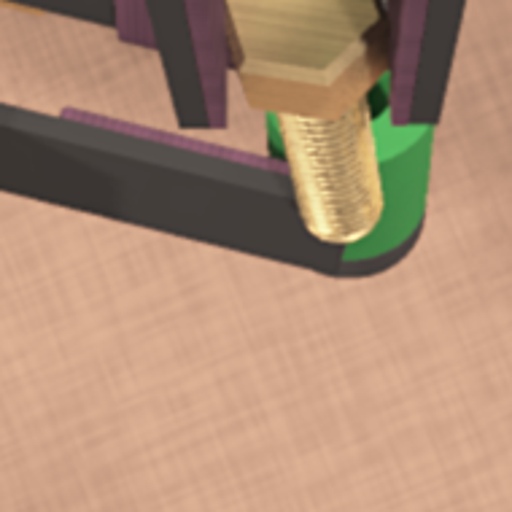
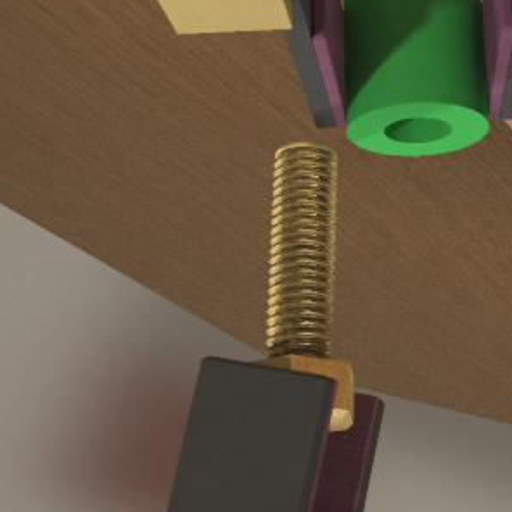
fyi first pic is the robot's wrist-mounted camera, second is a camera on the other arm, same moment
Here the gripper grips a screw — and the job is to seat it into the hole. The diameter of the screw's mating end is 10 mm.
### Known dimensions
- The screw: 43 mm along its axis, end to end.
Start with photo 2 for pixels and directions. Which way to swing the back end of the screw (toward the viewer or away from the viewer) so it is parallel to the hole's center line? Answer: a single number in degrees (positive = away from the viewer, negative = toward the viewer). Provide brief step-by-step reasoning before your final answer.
Tip at (306, 154)
30 mm back along its center line: (299, 338)
If it were straight, that would be at (310, 342)
The difference has a component of 3.7 px toward the viewer
At about 1.37 px/mm, that's 3.7 / 1.37 = 2.7 mm
Its back end leans asin(2.7 / 30) = 5° that way, so its tip points away from the viewer
Final answer: +5

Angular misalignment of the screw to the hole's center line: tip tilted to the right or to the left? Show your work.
Tip at (306, 154)
30 mm back along its center line: (299, 338)
If it were straight, that would be at (310, 342)
The difference has a component of 9.3 px to the left
At about 6.76 px/mm, that's 9.3 / 6.76 = 1.4 mm
Its back end leans asin(1.4 / 30) = 3° that way, so its tip points to the right
Final answer: Right

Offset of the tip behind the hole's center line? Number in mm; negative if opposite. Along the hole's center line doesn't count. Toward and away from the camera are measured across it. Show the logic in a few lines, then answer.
Photo 2: tip at (306, 154), hole at (417, 130)
Photo 1: tip at (341, 207), hole at (351, 89)
Let g be the gap along the axis, d the offset away from photo 2's camera, and s the offset to the right in photo 2
s ≈ -17.4 mm
In photo 2 it looks 2.9 mm out along the axis: 0.93 g + 0.37 d + 0.02 s = 2.9
In photo 1 it looks -0.8 mm across the axis (right is positive): 0.96 d + 0.26 s = -0.8
Solving: g = 1.9 mm, d = 3.9 mm
Final answer: +3.9
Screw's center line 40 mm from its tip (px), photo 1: (304, 21)
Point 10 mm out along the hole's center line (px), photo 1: (351, 44)
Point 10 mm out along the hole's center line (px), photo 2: (420, 192)
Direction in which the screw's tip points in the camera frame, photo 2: [0.00, -0.94, 0.33]
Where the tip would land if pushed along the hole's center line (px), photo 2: (306, 142)
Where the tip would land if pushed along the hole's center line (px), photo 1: (341, 214)

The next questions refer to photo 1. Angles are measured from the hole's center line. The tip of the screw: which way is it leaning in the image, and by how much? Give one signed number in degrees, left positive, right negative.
-6°

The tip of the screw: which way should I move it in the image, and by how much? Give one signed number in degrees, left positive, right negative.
6°
